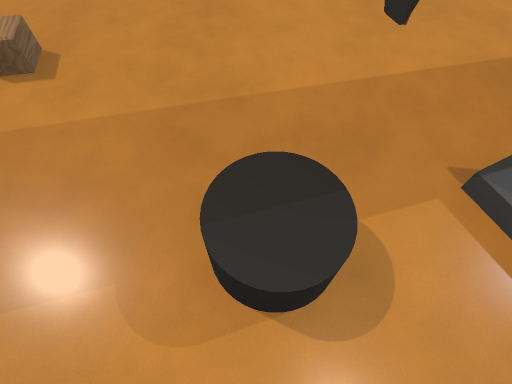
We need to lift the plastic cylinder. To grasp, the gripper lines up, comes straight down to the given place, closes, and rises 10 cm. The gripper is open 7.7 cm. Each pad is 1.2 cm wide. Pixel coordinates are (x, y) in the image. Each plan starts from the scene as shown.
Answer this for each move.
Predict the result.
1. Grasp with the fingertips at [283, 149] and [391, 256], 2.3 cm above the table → It slips out as the fingers close.
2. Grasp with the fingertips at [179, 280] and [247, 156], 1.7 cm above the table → It slips out as the fingers close.
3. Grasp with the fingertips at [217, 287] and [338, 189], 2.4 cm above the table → It's held firmly, and lifts cleanly.
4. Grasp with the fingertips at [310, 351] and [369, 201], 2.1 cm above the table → A finger catches its edge, and pushes it aside.
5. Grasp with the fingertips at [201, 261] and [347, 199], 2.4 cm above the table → It's held firmly, and lifts cleanly.
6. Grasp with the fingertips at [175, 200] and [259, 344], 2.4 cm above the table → It slips out as the fingers close.
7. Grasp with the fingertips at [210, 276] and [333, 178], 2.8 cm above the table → It's held firmly, and lifts cleanly.
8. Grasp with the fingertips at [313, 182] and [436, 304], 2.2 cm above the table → A finger hits the plastic cylinder on the way in.
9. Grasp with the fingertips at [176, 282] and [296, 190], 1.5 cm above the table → A finger hits the plastic cylinder on the way in.
